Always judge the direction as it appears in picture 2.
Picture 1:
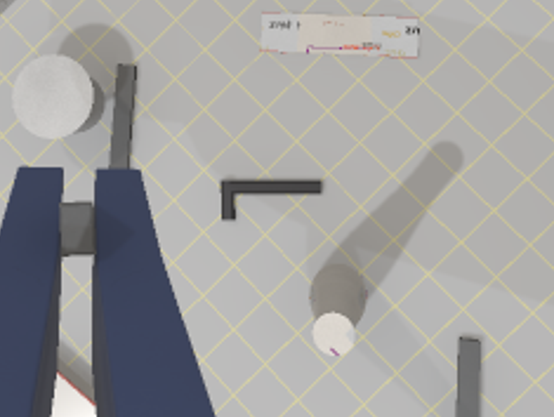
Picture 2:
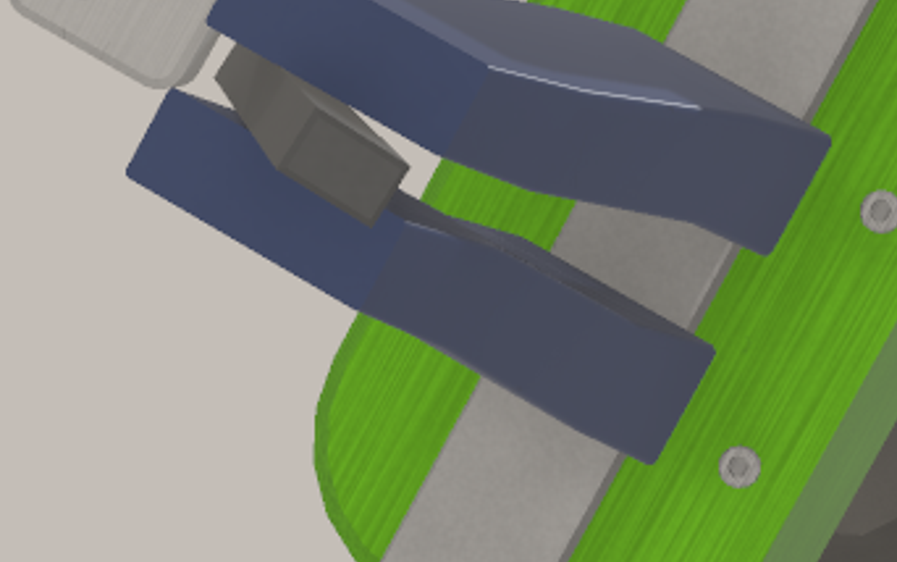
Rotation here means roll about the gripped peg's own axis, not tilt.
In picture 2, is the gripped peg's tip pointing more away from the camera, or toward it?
Toward

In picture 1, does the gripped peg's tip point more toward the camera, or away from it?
Away

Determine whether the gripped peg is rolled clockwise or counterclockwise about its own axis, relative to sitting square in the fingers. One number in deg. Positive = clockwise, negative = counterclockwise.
4
